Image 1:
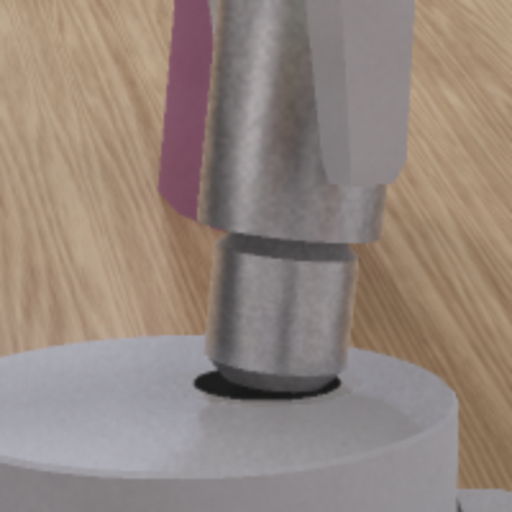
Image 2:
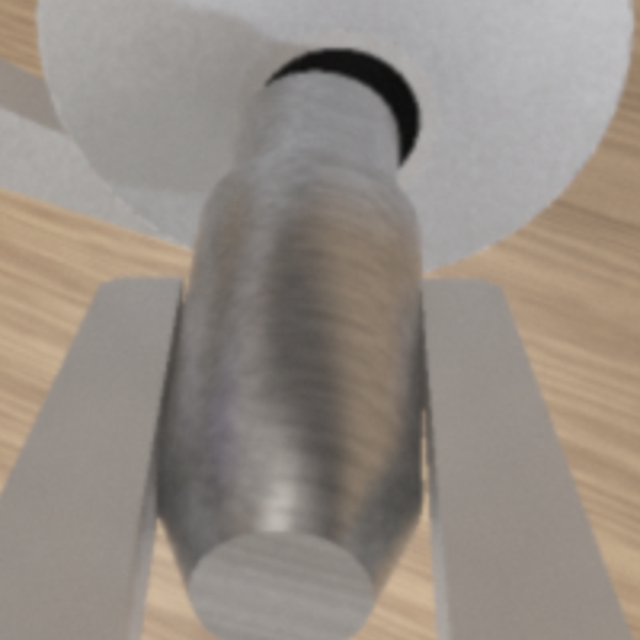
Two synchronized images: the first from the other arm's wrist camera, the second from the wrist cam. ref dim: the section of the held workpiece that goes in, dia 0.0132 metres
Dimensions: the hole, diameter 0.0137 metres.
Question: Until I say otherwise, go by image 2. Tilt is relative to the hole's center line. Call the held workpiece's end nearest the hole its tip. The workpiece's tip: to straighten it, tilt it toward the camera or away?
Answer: Away, by 6°.
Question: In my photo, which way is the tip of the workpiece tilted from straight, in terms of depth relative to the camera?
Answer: Toward the camera
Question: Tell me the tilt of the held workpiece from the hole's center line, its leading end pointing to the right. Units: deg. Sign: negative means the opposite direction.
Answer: 1
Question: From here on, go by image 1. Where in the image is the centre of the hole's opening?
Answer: [267, 382]
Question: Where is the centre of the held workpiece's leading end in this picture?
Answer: [273, 379]
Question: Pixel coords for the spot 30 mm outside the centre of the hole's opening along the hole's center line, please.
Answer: [265, 56]
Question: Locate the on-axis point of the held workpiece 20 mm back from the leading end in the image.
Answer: [295, 162]
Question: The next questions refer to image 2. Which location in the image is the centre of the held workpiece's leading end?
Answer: [318, 124]
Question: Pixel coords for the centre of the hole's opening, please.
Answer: [337, 120]
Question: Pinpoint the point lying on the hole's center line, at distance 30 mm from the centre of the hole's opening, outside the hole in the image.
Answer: [330, 354]
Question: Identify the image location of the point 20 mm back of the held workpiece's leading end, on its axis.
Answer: [305, 293]
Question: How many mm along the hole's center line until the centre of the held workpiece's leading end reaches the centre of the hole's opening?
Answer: 0.7 mm
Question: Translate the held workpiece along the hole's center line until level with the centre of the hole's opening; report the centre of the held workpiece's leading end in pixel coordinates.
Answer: [318, 120]
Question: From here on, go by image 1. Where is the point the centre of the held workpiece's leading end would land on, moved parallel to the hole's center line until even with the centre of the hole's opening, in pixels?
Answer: [273, 386]
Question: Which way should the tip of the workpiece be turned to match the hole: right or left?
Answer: Right
